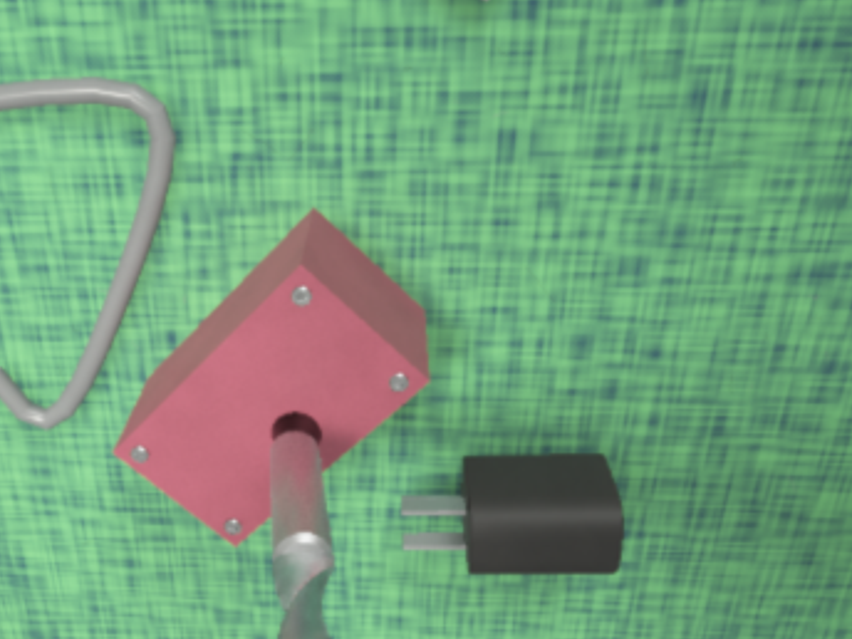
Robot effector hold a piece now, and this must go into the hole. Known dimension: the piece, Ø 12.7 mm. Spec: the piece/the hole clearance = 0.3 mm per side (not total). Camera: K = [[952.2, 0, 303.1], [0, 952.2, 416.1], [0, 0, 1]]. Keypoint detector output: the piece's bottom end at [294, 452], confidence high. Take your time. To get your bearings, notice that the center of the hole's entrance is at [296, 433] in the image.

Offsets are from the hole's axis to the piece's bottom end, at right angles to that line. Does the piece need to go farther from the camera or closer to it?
Closer to the camera, by 1 mm.
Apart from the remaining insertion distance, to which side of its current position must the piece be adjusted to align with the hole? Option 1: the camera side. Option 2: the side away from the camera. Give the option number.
1
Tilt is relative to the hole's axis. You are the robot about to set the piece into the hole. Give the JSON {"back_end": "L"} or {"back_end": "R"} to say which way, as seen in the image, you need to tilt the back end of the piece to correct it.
{"back_end": "L"}
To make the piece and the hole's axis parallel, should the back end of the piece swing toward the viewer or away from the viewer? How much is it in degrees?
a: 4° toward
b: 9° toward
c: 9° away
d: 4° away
c
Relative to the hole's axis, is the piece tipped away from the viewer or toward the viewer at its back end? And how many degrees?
9° toward
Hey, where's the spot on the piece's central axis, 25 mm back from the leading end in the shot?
[298, 497]
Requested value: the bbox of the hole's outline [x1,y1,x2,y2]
[271, 411, 321, 455]
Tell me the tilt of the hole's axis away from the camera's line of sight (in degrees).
31
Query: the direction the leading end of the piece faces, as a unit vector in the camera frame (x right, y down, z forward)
[-0.04, -0.38, 0.92]
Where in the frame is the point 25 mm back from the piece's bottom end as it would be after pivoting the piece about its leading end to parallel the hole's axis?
[284, 509]
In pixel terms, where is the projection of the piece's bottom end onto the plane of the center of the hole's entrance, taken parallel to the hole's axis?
[296, 438]
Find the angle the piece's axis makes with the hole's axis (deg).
10
